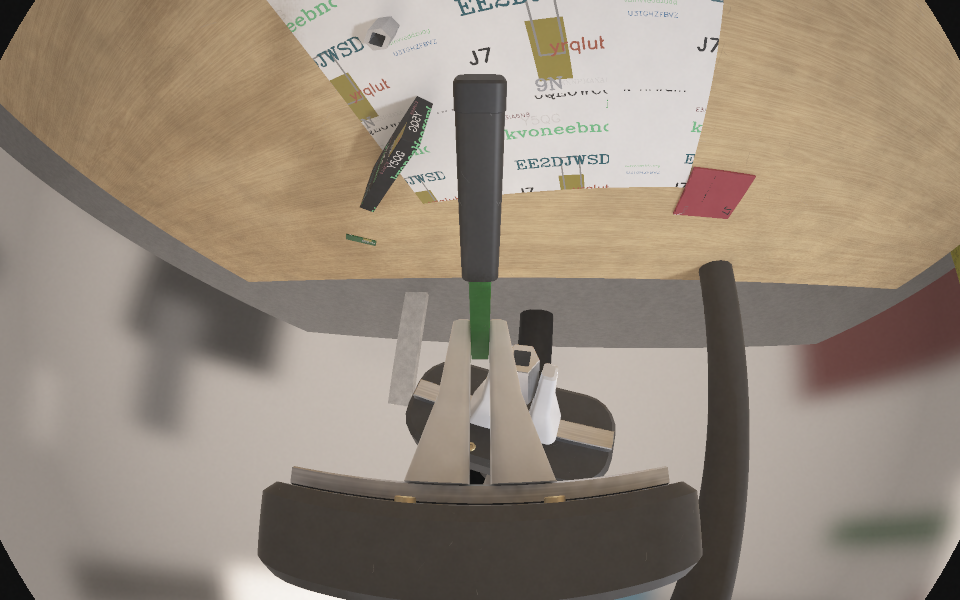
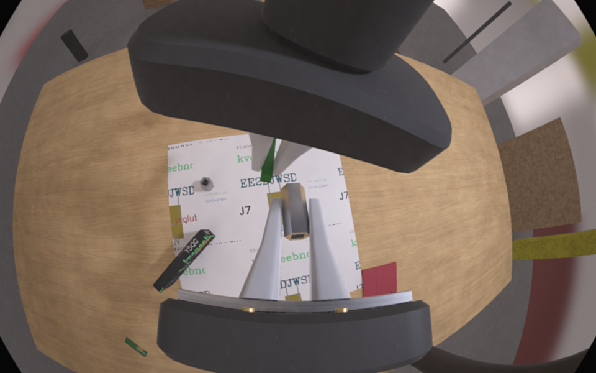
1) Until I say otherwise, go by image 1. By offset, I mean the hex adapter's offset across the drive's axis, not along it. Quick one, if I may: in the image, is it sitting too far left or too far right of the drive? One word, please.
right
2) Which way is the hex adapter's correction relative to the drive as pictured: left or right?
Left
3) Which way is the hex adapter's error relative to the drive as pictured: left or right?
Right
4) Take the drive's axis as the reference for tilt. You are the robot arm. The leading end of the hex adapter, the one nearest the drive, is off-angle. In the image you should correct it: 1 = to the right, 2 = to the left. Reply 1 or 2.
1
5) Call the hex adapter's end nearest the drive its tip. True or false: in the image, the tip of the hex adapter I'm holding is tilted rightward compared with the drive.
False
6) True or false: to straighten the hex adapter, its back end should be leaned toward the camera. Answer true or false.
true
